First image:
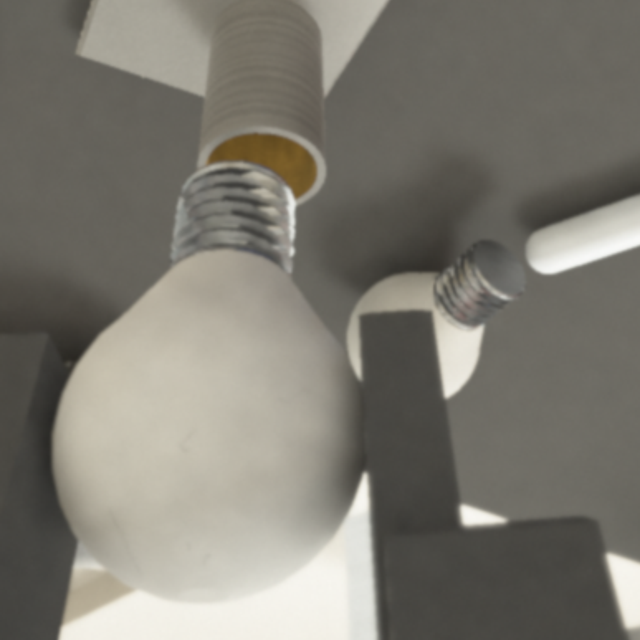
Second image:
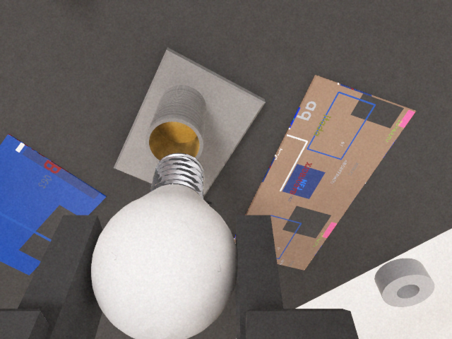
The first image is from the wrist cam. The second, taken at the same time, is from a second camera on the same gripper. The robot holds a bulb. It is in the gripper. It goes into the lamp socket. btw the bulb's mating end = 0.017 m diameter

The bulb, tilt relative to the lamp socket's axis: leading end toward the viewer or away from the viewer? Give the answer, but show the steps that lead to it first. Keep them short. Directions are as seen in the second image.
Leading end at (180, 171)
50 mm back along its center line: (161, 306)
If it were straight, that would be at (157, 299)
The difference has a component of 6.8 px away from the viewer
At about 2.79 px/mm, that's 6.8 / 2.79 = 2.4 mm
Its rear end leans asin(2.4 / 50) = 3° that way, so its leading end points toward the viewer
=> toward

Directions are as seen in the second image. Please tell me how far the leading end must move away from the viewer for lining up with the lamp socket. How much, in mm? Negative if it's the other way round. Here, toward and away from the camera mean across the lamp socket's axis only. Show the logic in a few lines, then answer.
The second image: leading end at (180, 171), lamp socket at (174, 144)
The first image: leading end at (238, 197), lamp socket at (262, 171)
Let g be the gap along the axis, d the offset away from the second image's camera, and s the offset to the right in the second image
s ≈ 3.9 mm
In the second image it looks 8.7 mm out along the axis: 0.51 g + 0.86 d - 0.03 s = 8.7
In the first image it looks 4.0 mm out along the axis: 0.75 g - 0.66 d - 0.07 s = 4.0
Solving: g = 9.7 mm, d = 4.5 mm
=> -4.5

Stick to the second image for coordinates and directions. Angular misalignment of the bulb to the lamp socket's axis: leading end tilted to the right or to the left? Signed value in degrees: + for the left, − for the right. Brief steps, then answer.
Leading end at (180, 171)
50 mm back along its center line: (161, 306)
If it were straight, that would be at (157, 299)
The difference has a component of 5.1 px to the right
At about 4.54 px/mm, that's 5.1 / 4.54 = 1.1 mm
Its rear end leans asin(1.1 / 50) = 1° that way, so its leading end points to the left
=> 1

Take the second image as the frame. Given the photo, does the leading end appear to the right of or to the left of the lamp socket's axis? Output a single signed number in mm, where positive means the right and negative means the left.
3.9
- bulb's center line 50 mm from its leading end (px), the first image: (208, 538)
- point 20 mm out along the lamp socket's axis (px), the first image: (258, 274)
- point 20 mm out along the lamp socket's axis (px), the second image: (166, 176)
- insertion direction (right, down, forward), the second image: [-0.01, -0.55, 0.84]
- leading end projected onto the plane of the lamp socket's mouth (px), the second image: (182, 157)
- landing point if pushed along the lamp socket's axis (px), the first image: (241, 149)
